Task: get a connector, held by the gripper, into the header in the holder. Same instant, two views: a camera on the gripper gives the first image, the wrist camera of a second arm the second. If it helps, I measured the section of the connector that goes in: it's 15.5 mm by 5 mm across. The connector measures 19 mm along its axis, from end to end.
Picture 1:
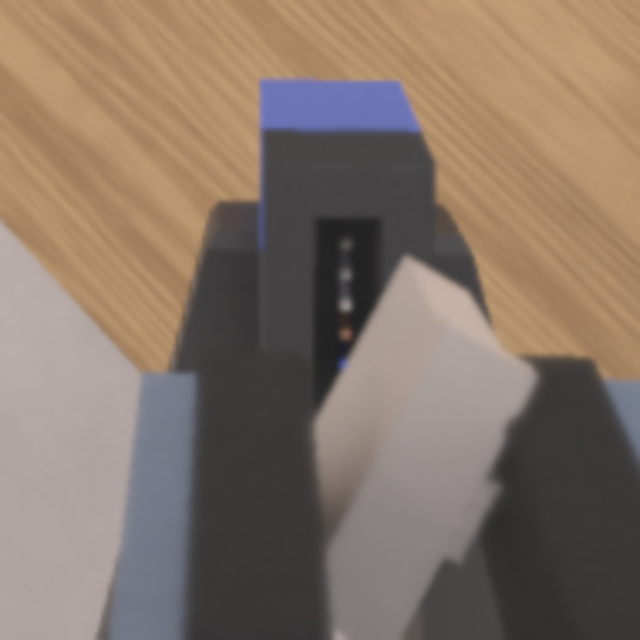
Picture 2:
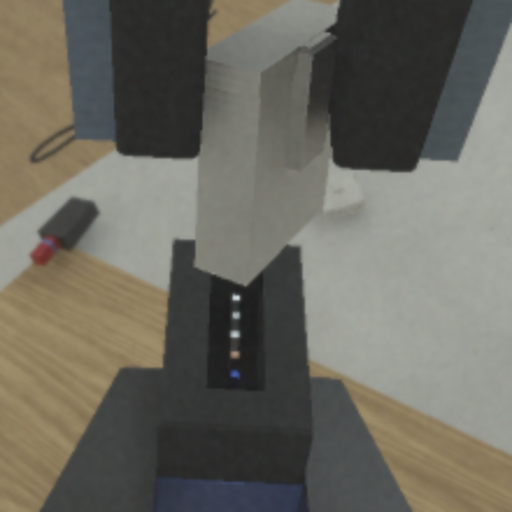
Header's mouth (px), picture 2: [236, 324]
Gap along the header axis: 10.5 mm
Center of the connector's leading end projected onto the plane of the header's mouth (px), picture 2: [253, 316]
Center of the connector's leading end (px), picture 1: [383, 371]
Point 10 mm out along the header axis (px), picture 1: [359, 381]
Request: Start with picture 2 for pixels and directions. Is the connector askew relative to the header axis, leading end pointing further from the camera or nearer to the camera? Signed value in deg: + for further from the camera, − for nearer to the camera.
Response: -11
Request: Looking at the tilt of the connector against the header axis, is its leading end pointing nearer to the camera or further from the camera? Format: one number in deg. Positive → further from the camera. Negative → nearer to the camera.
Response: -11
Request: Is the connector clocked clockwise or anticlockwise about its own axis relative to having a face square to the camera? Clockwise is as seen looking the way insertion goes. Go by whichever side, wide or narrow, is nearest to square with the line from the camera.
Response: Clockwise
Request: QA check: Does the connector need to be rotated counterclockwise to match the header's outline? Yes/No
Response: Yes
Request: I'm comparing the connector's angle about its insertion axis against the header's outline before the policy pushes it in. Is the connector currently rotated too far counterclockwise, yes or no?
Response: No.
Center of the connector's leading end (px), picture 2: [262, 238]
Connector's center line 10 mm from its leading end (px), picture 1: [399, 426]
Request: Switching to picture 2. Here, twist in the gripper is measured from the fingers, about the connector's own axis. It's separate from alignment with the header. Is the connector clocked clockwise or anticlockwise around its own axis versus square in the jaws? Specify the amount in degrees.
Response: 29° clockwise
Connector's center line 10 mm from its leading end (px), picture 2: [271, 137]
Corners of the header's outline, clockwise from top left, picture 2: [211, 265], [262, 268], [265, 391], [206, 388]
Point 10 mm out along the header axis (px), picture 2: [244, 250]
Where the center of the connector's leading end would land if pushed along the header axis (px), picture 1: [368, 300]
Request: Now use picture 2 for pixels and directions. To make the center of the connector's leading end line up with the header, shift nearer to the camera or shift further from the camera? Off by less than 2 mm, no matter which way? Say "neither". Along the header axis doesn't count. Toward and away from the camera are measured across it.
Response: neither
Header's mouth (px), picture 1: [347, 313]
